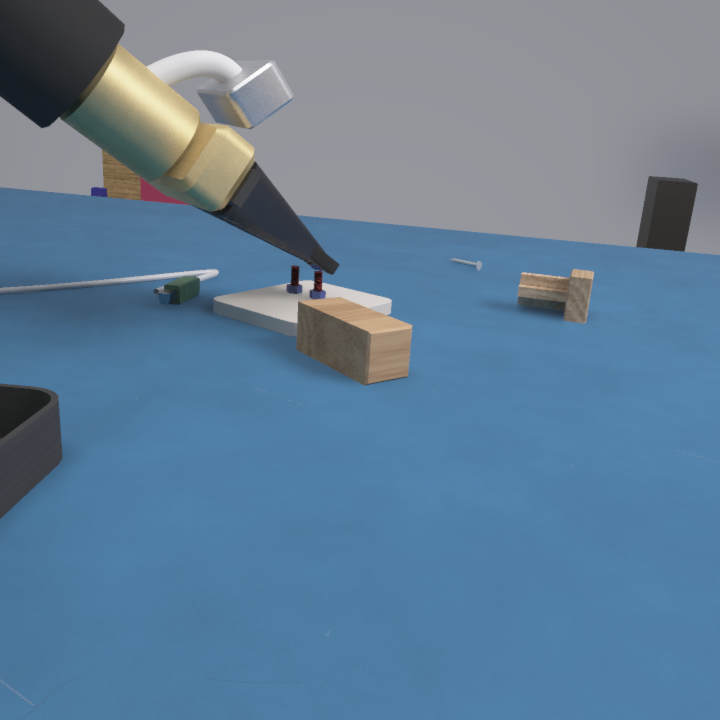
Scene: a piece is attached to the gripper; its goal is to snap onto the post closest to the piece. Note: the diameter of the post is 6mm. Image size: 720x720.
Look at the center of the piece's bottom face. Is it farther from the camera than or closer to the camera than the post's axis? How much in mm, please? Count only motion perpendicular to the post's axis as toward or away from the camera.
Unclear from this view: somewhere between 2.0 mm closer and 12.0 mm farther. A closer look or another angle would help.
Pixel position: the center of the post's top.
x=318, y=271
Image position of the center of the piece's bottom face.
x=318, y=268
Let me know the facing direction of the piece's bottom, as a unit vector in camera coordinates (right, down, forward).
[-0.15, 0.93, 0.33]
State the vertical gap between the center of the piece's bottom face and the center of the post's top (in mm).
1.8 mm
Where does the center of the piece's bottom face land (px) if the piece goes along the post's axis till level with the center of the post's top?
x=318, y=271
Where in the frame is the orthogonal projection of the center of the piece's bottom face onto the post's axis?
x=318, y=268
